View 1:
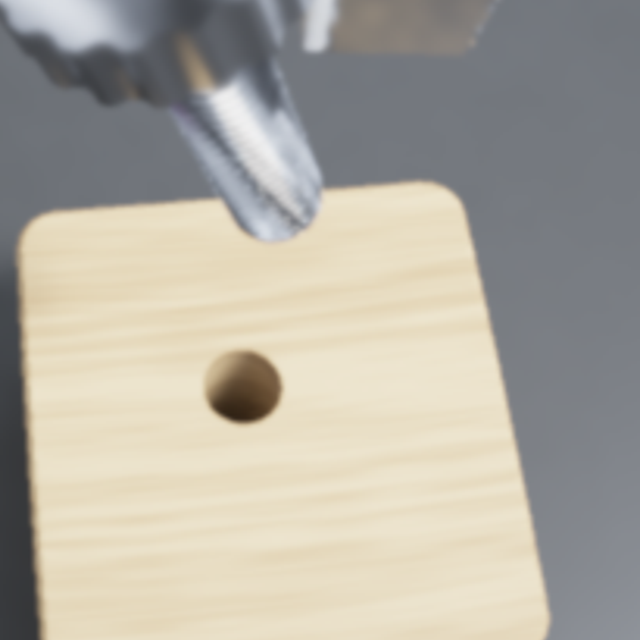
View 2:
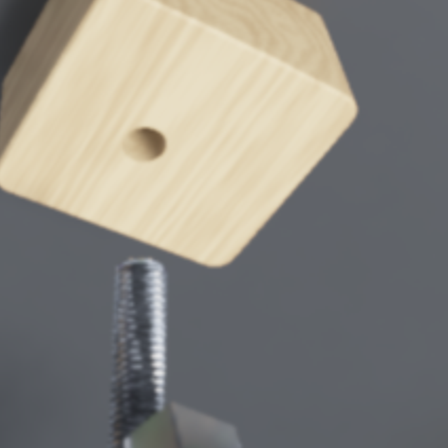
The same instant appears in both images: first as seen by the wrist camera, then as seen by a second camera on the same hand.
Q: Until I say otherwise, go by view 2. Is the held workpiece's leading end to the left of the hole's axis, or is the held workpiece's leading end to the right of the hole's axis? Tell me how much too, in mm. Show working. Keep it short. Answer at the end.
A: Tip at (141, 269), hole at (144, 144)
Gap along the axis ≈ 33.7 mm
Pushed straight in, it lands at (131, 136)
Its miss has a component of 12.3 px left
Scale that way ≈ 5.49 px/mm
Offset = 12.3 / 5.49 = 2.2 mm
Answer: left, 2.2 mm
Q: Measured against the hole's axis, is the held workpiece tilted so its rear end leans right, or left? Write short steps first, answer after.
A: Tip at (141, 269)
20 mm back along its center line: (137, 390)
If it were straight, that would be at (148, 370)
The difference has a component of 12.3 px left
At about 6.94 px/mm, that's 12.3 / 6.94 = 1.8 mm
Its rear end leans asin(1.8 / 20) = 5° that way, so its tip points right
Answer: left
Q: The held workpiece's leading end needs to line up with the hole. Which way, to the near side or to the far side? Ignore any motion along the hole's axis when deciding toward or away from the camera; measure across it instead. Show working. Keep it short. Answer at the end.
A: View 2: tip at (141, 269), hole at (144, 144)
View 1: tip at (276, 199), hole at (243, 386)
Let g be the gap along the axis, d the offset away from view 2's camera, and s the offset to the right in view 2
s ≈ -2.2 mm
In view 2 it looks 19.2 mm out along the axis: 0.62 g + 0.78 d + 0.01 s = 19.2
In view 1 it looks 15.2 mm out along the axis: 0.37 g - 0.72 d - 0.59 s = 15.2
Solving: g = 33.6 mm, d = -2.1 mm
Answer: far side
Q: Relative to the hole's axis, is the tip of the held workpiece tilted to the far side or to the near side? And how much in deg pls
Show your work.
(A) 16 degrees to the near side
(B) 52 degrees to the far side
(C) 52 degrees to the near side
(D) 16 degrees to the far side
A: Tip at (141, 269)
20 mm back along its center line: (137, 390)
If it were straight, that would be at (148, 370)
The difference has a component of 23.1 px to the far side
At about 4.2 px/mm, that's 23.1 / 4.2 = 5.5 mm
Its rear end leans asin(5.5 / 20) = 16° that way, so its tip points to the near side
Answer: A
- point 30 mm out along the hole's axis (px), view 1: (269, 254)
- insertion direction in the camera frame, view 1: [-0.01, 0.57, 0.82]
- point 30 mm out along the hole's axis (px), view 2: (154, 261)
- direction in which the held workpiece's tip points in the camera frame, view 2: [0.06, -0.90, 0.42]
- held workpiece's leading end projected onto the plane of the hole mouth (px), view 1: (245, 358)
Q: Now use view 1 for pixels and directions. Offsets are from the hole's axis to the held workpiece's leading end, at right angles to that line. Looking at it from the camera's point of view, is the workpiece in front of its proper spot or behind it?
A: behind
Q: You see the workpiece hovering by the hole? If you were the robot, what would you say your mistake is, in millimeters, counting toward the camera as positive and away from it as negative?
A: -3.1 mm
